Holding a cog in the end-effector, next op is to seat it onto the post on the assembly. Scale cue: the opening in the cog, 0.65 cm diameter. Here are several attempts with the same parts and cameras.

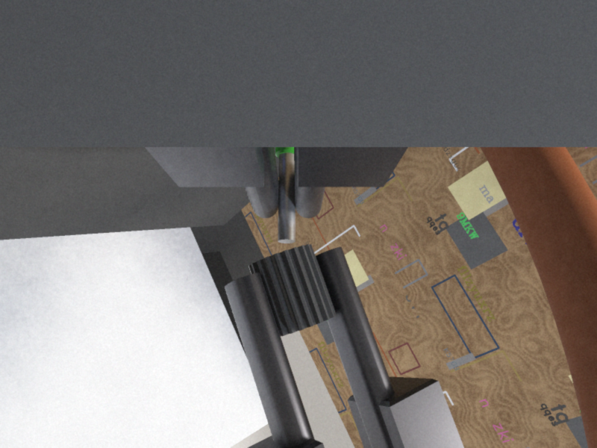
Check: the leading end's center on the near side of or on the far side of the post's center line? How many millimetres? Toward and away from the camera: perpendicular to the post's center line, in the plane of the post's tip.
1 mm to the near side
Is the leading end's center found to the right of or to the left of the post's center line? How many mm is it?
2 mm left
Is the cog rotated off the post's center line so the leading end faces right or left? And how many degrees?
19 deg left
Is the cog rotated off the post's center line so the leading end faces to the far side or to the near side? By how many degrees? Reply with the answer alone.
5 deg to the near side
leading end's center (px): [280, 255]

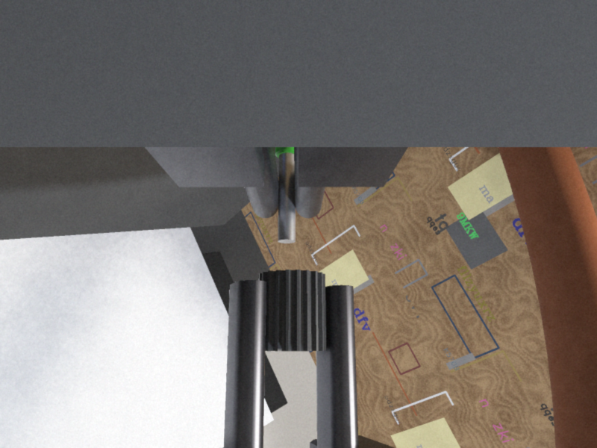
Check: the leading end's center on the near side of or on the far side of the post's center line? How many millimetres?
1 mm to the far side
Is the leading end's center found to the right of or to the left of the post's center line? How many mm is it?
2 mm right
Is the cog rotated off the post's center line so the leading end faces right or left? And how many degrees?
0 deg
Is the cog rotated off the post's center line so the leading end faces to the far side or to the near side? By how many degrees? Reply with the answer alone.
0 deg
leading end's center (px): [291, 274]

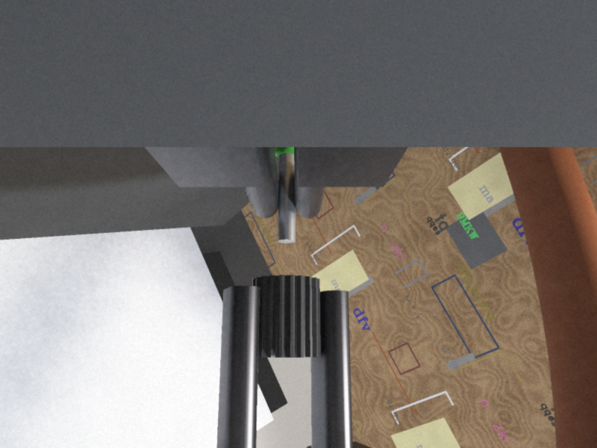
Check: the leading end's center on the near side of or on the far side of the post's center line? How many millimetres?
0 mm
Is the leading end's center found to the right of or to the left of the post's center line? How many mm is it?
0 mm
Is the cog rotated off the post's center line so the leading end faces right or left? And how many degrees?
0 deg
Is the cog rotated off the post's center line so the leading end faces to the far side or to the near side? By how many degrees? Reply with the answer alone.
0 deg
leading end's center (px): [286, 279]

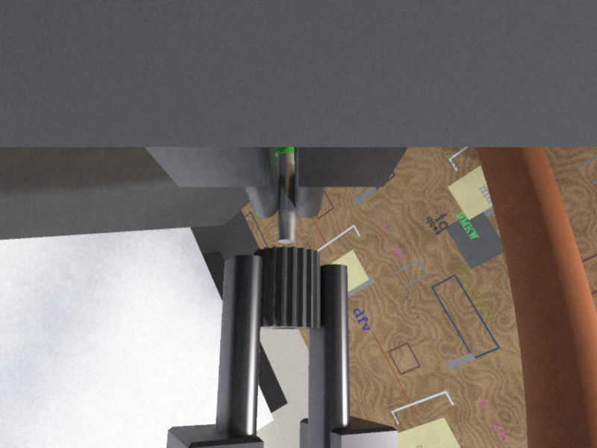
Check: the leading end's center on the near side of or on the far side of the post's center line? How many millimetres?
0 mm
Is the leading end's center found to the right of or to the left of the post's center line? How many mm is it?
0 mm
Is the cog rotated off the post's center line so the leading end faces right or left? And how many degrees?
1 deg right
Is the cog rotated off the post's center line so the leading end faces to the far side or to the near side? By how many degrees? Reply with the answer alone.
1 deg to the far side
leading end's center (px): [286, 253]

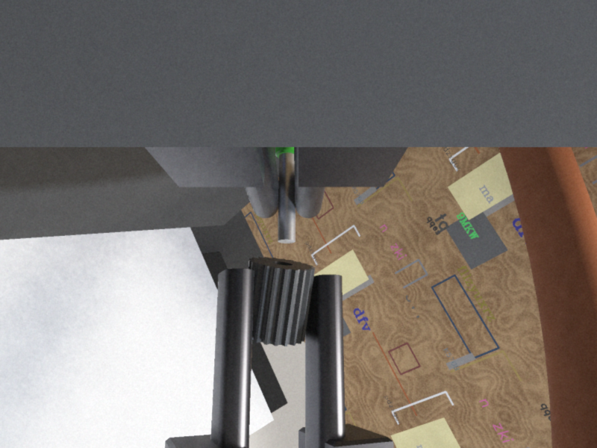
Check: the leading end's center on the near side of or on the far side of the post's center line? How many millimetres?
0 mm
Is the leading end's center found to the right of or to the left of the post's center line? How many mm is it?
1 mm left
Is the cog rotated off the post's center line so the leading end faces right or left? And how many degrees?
8 deg right
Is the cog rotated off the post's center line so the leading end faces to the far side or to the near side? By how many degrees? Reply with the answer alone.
19 deg to the near side
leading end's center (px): [282, 263]

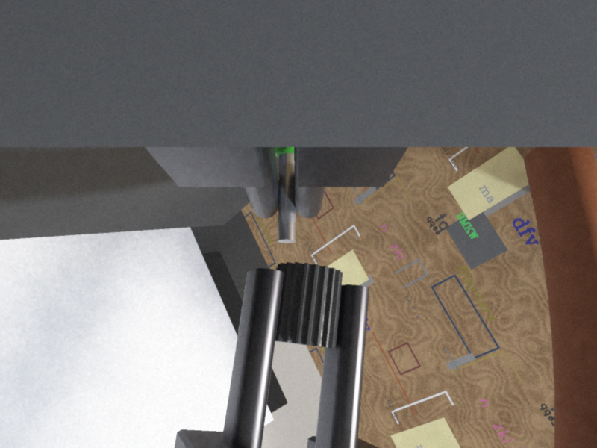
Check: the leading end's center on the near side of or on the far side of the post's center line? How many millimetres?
1 mm to the far side
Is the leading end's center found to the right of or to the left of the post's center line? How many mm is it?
7 mm right
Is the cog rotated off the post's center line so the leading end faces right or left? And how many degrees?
7 deg right
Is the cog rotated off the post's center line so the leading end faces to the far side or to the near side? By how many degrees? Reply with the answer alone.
0 deg
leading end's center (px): [309, 269]

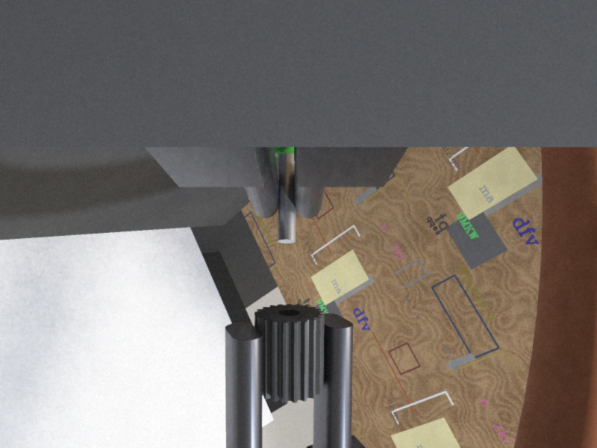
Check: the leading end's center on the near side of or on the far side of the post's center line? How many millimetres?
2 mm to the near side
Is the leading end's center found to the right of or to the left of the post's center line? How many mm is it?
1 mm right
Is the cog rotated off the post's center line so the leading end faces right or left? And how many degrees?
0 deg
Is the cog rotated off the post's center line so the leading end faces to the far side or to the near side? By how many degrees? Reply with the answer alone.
20 deg to the near side
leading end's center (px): [289, 312]

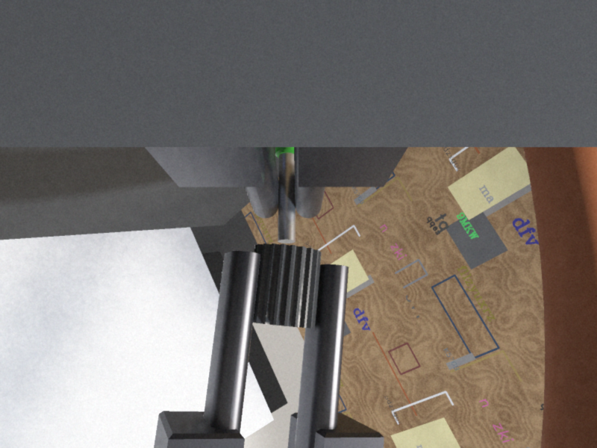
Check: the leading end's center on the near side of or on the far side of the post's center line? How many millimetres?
2 mm to the near side
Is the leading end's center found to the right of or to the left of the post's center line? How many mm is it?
0 mm
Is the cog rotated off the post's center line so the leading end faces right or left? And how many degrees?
5 deg right
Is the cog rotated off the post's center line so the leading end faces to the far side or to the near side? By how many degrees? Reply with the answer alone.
4 deg to the near side
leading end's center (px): [288, 249]
